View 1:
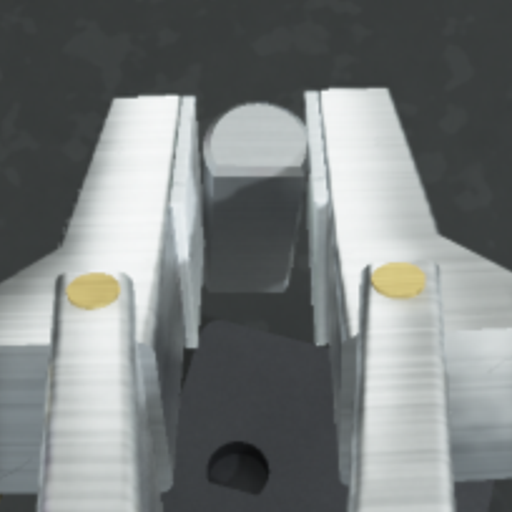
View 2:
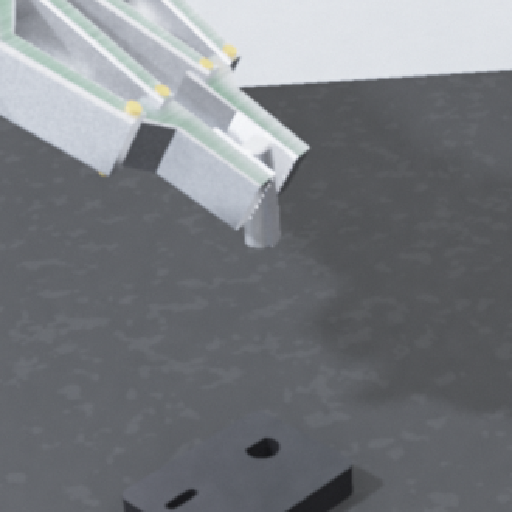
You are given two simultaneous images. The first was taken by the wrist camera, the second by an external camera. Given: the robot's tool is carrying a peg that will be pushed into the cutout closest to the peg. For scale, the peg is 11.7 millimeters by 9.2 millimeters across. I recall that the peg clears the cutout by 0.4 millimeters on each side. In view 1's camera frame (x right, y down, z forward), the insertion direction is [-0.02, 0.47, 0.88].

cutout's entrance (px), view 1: (238, 471)
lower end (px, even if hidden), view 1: (245, 271)
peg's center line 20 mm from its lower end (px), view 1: (252, 203)
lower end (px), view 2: (262, 240)
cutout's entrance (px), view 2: (262, 447)
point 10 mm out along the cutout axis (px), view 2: (261, 424)
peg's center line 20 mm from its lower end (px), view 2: (256, 183)
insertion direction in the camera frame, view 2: [0.01, 0.81, 0.58]
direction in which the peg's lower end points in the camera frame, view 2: [0.04, 0.80, 0.60]
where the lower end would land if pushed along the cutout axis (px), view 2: (274, 453)
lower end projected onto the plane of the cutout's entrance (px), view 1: (244, 445)
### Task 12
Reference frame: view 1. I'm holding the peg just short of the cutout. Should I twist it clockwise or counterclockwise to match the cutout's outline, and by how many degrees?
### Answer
Clockwise, 17 degrees.
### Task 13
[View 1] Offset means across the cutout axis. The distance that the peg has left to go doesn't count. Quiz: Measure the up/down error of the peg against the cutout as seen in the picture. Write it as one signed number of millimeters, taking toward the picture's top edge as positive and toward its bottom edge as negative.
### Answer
+5.4 mm
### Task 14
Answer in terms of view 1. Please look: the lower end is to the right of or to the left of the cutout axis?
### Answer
right
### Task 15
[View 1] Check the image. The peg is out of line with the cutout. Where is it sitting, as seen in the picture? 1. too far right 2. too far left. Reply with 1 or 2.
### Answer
1
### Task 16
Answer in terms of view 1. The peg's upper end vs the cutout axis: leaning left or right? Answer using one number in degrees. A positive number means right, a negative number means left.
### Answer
2
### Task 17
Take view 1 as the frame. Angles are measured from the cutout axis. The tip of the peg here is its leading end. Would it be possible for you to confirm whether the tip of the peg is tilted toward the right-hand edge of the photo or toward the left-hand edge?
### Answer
It is tilted toward the left-hand edge.
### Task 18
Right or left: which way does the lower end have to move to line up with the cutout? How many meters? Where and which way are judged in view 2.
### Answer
0.0039 m left
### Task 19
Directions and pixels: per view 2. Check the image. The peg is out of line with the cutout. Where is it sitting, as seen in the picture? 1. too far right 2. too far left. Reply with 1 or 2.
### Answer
1
